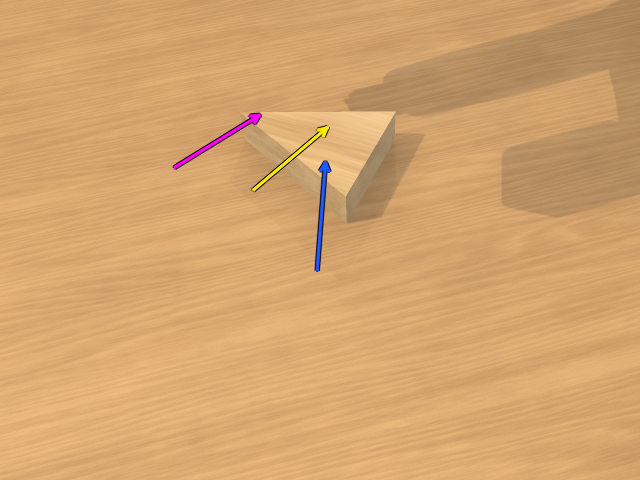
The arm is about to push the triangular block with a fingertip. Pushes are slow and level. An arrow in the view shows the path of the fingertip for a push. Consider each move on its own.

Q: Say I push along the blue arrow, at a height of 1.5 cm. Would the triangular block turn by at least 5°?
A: Yes.

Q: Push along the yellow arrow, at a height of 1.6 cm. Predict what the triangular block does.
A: It slides, and turns clockwise by about 35° (seen from above).

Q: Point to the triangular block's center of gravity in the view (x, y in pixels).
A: (326, 152)
